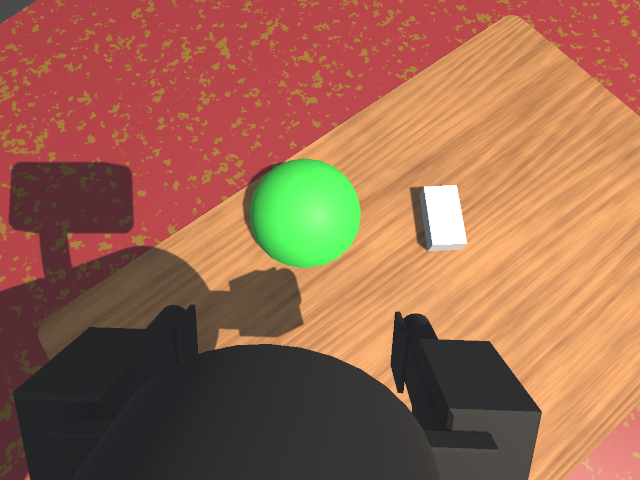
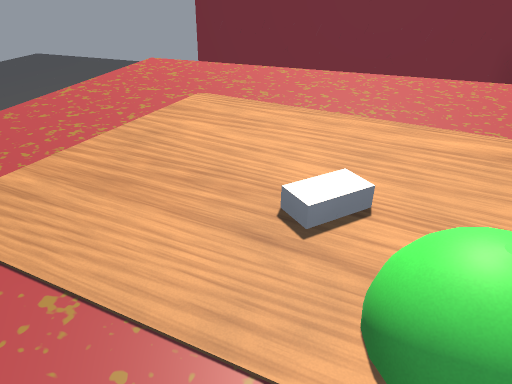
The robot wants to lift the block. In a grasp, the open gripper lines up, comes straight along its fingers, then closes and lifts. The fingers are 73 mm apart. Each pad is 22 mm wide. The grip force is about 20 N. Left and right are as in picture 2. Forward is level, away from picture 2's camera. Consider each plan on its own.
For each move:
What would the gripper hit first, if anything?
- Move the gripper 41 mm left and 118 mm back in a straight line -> Nothing
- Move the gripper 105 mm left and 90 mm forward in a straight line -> Nothing
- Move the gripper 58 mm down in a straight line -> Nothing
